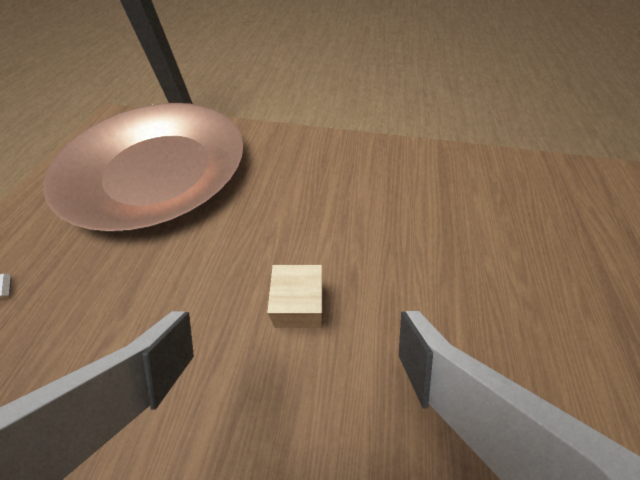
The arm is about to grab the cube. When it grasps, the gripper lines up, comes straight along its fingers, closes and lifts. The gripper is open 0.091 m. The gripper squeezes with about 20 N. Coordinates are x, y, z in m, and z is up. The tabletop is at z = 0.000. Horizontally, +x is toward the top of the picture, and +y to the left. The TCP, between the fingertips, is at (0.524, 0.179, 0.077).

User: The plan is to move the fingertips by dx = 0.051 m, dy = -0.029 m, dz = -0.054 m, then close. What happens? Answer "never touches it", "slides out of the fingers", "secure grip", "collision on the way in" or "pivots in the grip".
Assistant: collision on the way in

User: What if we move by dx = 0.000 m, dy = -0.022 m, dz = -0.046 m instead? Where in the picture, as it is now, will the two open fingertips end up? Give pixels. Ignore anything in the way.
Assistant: (260, 355) and (417, 354)

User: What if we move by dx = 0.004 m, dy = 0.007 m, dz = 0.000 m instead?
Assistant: (178, 325) and (381, 325)
